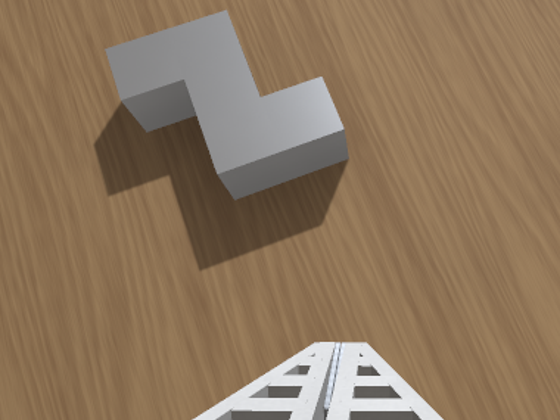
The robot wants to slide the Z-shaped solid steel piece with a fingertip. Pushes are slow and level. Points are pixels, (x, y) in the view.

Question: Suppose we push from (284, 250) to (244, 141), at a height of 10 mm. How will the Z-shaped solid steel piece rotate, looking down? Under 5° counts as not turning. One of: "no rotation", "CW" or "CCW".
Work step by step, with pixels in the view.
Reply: In the view, it goes mostly up.
The center of mass is at (230, 105). Projected to the push's height, it's at (232, 109).
The push's line passes through the center of mass.
Pushing up, through the center of mass, slides it with almost no turn.
Answer: no rotation
